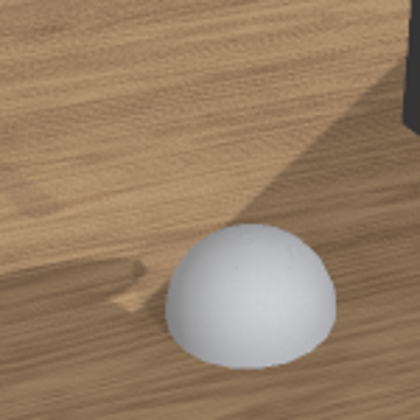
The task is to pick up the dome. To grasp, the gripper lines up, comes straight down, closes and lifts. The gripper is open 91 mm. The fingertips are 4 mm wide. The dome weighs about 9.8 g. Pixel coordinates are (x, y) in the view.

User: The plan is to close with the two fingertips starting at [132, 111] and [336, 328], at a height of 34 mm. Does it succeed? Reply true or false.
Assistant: false
